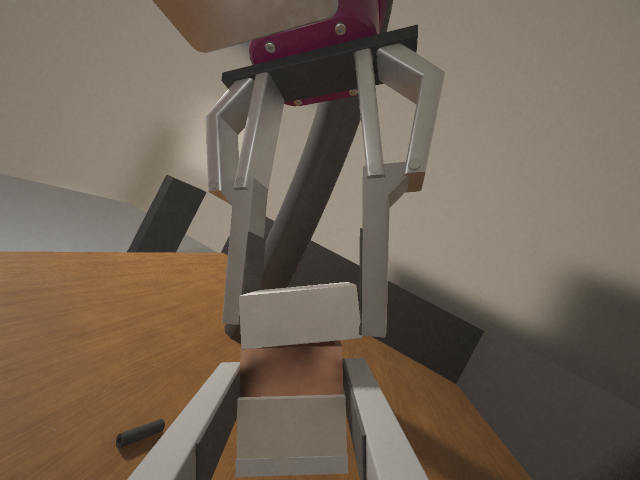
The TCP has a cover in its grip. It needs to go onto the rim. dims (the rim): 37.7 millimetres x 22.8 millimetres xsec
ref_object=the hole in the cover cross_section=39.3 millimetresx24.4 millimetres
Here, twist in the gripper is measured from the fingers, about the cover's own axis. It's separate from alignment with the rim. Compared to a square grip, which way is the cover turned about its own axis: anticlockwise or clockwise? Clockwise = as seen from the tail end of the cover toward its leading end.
Anticlockwise
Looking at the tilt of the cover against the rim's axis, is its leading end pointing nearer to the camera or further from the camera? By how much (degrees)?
Nearer, 1°
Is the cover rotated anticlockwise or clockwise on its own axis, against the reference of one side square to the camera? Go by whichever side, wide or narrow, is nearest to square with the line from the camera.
Clockwise
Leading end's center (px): (304,334)
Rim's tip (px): (294,339)
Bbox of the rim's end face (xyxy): [240, 331, 342, 348]
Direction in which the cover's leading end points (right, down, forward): [0.09, 0.99, -0.13]
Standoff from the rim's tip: 1.9 mm
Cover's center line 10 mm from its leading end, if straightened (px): (304,309)
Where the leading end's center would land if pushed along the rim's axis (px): (304,338)
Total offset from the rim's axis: 4.4 mm
